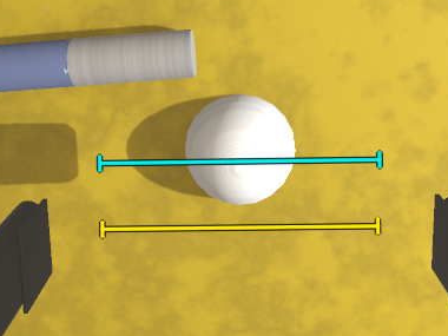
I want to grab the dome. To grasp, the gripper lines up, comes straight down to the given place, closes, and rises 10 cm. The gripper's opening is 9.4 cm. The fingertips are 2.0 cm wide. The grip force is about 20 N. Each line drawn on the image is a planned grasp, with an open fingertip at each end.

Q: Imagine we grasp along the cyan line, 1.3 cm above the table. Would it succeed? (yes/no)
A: no
